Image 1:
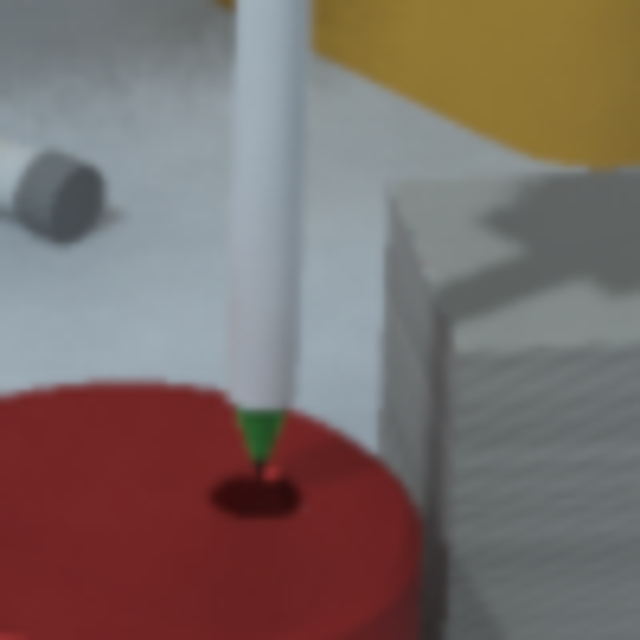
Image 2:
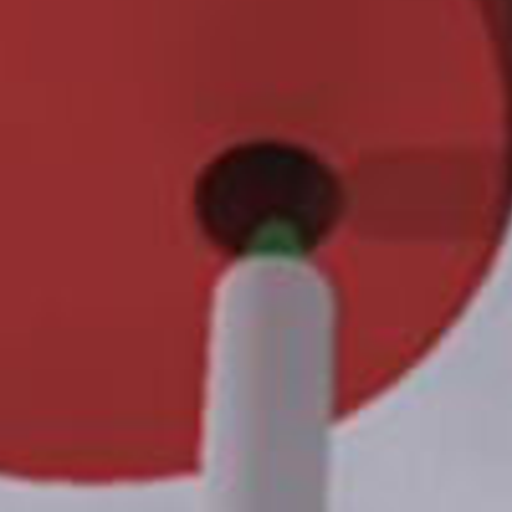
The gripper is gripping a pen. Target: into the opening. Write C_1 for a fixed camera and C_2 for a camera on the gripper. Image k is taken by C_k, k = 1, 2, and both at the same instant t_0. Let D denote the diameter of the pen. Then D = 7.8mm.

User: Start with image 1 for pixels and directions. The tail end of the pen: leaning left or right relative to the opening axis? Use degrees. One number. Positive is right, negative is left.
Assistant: 0
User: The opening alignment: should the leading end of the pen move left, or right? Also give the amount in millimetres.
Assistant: left, 0.1 mm
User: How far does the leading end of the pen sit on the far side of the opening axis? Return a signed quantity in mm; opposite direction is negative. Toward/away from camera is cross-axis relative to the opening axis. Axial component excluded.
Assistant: 1.0
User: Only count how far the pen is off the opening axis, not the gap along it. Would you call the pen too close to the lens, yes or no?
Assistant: No
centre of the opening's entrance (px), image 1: (258, 494)
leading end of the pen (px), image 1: (259, 474)
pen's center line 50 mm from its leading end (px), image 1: (272, 58)
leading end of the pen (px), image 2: (277, 214)
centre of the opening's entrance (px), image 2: (267, 205)
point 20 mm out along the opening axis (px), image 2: (257, 390)
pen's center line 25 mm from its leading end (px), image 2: (266, 454)
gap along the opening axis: 2.0 mm
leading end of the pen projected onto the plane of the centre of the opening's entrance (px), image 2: (278, 197)
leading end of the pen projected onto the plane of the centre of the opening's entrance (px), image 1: (259, 490)
